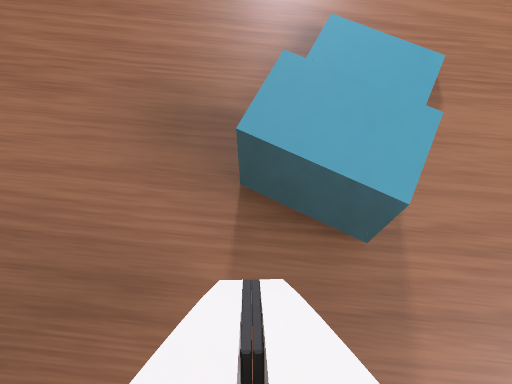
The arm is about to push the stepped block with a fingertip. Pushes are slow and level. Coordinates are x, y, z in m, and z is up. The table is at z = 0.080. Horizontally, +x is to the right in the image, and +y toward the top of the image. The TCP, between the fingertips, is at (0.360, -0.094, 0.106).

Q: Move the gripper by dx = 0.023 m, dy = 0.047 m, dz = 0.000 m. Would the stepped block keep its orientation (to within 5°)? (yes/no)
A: yes

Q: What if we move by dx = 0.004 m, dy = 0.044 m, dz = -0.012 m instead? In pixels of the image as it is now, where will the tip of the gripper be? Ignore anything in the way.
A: (261, 185)

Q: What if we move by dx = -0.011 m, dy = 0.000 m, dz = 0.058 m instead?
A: (176, 267)

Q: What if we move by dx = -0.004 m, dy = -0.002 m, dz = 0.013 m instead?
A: (234, 308)

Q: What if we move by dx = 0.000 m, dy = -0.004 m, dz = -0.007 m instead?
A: (251, 323)
